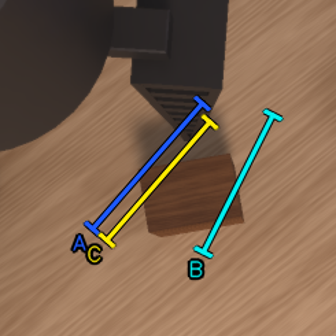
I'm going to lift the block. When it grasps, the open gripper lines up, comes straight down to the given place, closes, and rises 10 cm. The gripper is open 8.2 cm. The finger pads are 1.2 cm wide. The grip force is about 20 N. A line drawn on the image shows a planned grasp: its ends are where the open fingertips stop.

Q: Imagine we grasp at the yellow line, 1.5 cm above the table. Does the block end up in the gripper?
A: No
